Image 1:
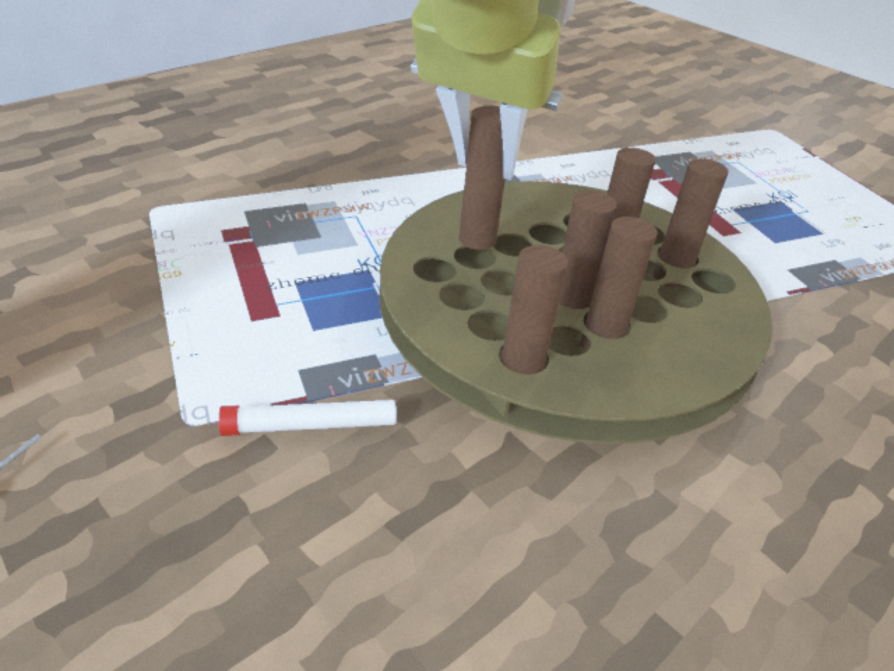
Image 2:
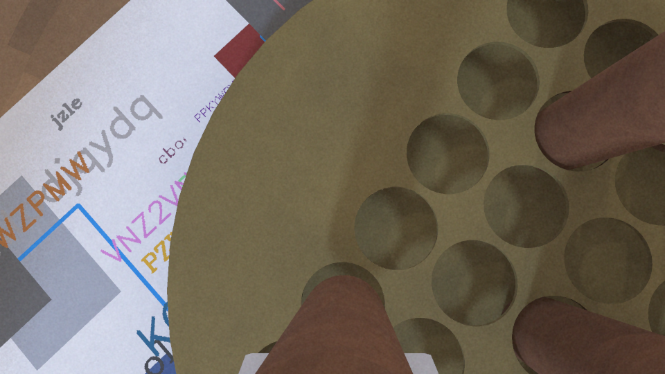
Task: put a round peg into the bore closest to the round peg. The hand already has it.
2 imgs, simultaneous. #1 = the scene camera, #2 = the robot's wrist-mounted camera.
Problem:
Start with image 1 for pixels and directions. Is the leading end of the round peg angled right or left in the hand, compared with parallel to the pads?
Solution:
right
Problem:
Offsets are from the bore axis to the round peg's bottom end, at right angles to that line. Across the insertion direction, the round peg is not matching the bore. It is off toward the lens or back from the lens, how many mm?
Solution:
Toward the lens, 1.3 mm.
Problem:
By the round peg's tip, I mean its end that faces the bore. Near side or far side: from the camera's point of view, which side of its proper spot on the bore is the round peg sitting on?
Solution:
Near side
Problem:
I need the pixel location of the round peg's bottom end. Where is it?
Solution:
(477, 239)
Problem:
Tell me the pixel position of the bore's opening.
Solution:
(475, 256)
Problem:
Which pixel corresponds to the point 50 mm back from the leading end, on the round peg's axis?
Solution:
(484, 178)
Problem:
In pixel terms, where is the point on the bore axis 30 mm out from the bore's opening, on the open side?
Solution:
(479, 222)
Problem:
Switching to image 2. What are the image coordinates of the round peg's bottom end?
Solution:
(343, 316)
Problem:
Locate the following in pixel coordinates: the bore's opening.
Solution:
(342, 304)
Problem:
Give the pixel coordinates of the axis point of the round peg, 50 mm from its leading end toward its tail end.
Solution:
(339, 358)
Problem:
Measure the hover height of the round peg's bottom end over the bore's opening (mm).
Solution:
16.6 mm
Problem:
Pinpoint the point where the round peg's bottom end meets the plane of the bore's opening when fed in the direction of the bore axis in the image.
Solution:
(344, 307)
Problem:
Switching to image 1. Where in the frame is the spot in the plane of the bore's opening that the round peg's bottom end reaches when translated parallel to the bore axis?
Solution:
(475, 257)
